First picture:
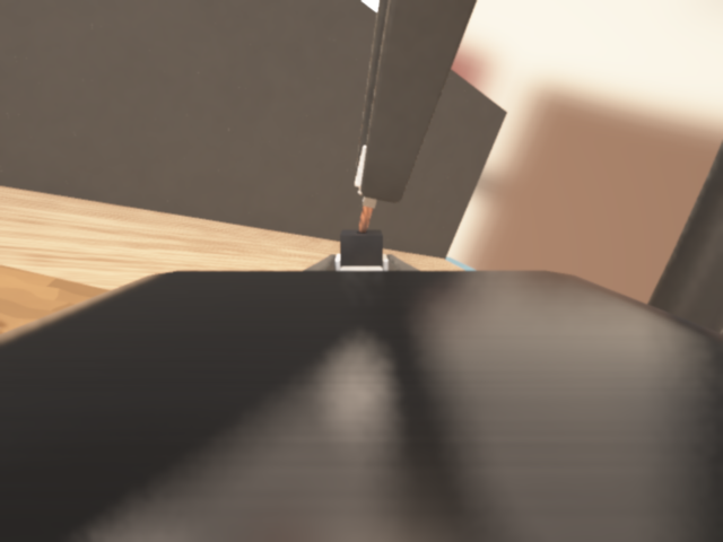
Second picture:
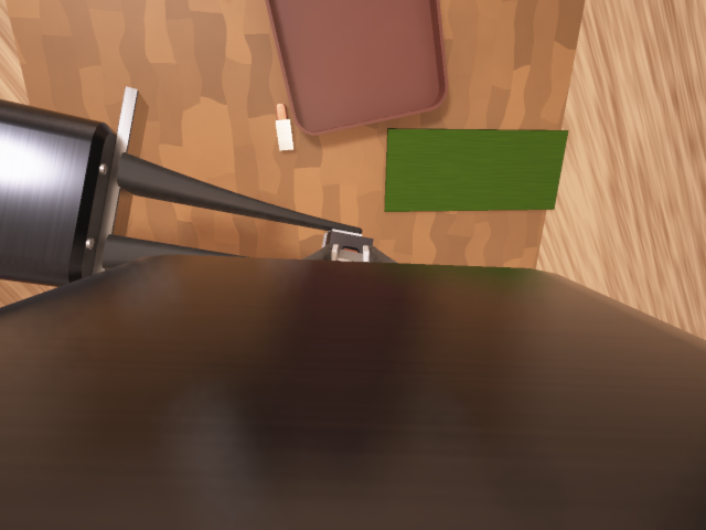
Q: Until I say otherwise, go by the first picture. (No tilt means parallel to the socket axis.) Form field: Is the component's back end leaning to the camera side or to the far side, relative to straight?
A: The back end leans 12° to the camera side.
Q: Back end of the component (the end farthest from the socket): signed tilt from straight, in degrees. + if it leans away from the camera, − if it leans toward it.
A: -12°
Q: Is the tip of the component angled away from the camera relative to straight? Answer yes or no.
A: yes
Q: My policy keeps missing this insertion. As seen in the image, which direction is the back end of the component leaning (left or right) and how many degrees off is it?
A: Right, 13 degrees
